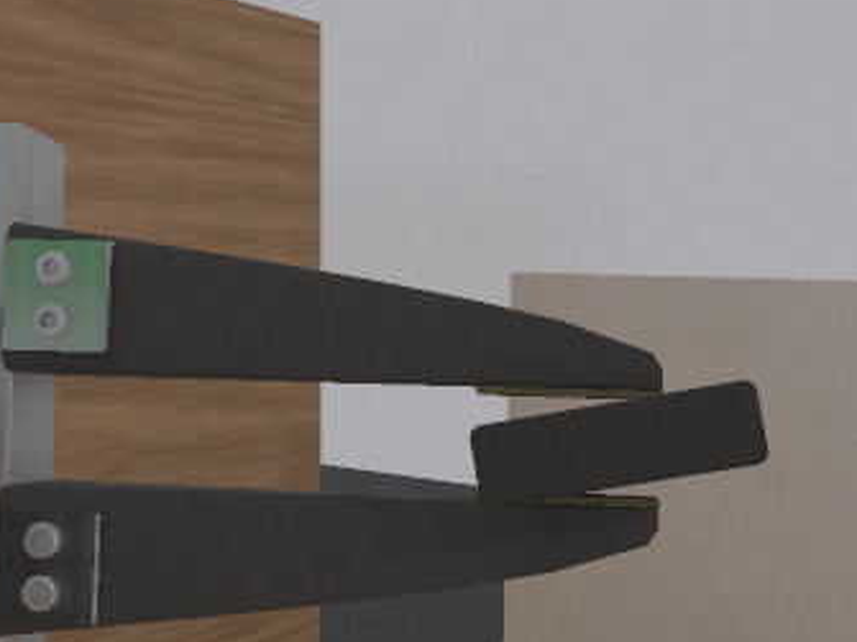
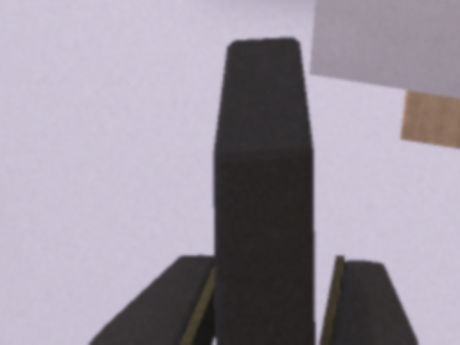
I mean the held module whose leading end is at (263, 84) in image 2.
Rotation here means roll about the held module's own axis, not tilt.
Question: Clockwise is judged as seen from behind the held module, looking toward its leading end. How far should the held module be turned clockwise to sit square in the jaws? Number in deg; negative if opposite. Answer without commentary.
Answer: -11
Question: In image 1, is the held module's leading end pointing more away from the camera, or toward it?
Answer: toward
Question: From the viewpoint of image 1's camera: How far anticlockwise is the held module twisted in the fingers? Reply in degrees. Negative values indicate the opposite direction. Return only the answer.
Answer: 11
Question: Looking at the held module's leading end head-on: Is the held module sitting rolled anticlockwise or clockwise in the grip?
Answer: anticlockwise
